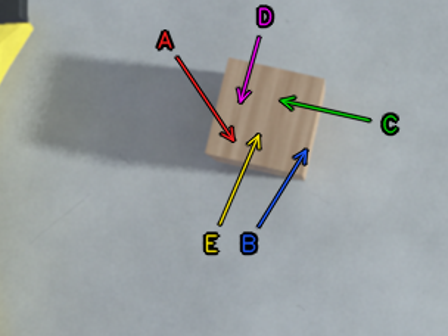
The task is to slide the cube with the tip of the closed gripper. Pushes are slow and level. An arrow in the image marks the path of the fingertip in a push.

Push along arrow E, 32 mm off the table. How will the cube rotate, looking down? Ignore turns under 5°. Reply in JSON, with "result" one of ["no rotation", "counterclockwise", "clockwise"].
{"result": "no rotation"}
